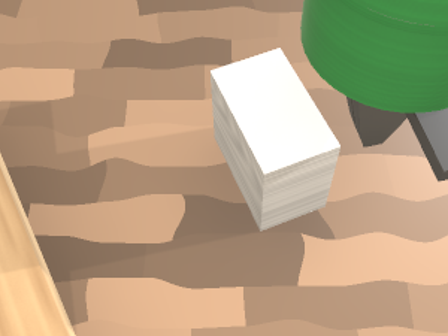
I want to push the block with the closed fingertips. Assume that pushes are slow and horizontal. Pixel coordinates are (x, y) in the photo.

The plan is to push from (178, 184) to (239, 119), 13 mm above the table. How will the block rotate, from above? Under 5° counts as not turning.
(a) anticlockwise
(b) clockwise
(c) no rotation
b
